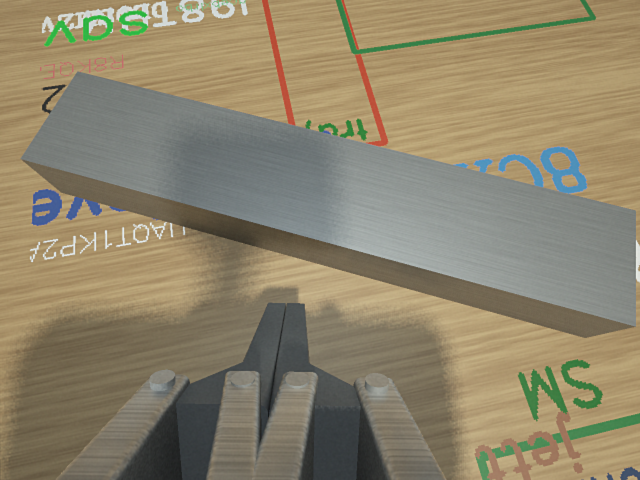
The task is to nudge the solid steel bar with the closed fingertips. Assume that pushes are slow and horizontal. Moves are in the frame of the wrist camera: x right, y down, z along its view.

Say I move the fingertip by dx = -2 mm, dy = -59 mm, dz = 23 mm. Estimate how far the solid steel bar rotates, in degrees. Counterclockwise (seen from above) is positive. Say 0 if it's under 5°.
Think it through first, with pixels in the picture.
The push goes from [286, 339] to [286, 155].
In the picture, it goes mostly up.
The center of mass is at [324, 200].
The push's line passes left of the center of mass.
Pushing up, left of the center of mass, turns it clockwise.
Answer: -21
